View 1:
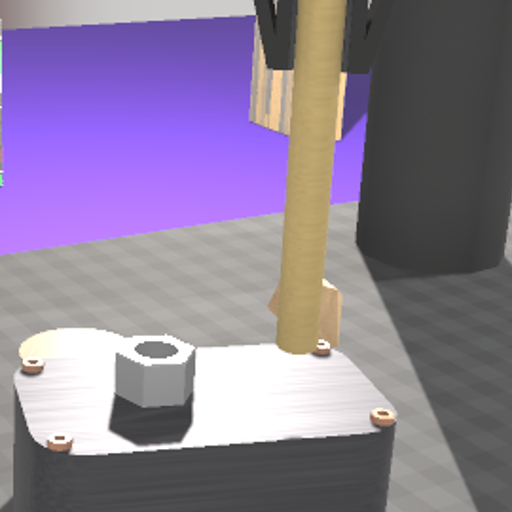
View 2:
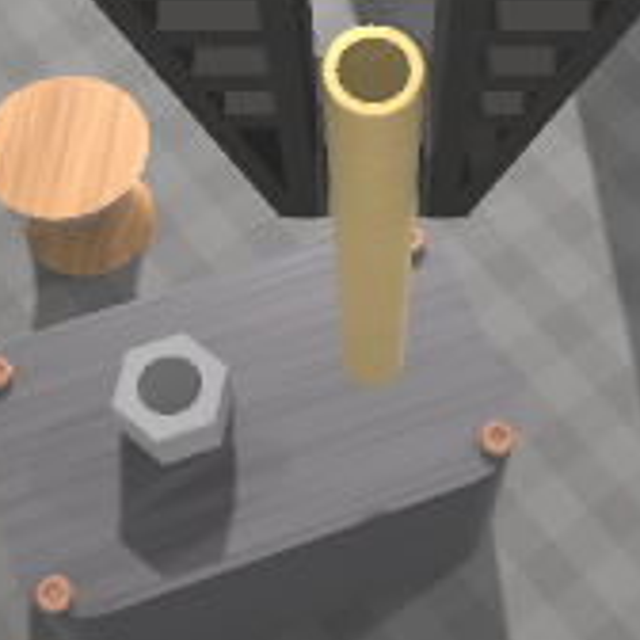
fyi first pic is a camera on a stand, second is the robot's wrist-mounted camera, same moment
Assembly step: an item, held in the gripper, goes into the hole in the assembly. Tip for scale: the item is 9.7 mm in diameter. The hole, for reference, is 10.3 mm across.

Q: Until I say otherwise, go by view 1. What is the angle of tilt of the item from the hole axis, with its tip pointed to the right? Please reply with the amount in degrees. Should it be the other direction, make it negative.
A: 1
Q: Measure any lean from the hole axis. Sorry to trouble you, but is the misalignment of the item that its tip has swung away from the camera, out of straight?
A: Yes
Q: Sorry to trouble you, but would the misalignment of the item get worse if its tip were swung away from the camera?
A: Yes
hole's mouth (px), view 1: [156, 349]
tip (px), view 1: [296, 343]
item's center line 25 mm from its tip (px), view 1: [304, 247]
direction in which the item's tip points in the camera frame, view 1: [0.00, 0.88, 0.47]
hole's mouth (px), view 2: [169, 384]
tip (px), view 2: [373, 356]
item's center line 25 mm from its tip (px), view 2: [373, 305]
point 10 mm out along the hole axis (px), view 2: [161, 358]
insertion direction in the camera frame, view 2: [-0.01, 0.46, 0.89]
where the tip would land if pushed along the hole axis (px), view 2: [373, 363]
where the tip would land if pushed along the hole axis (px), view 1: [296, 354]
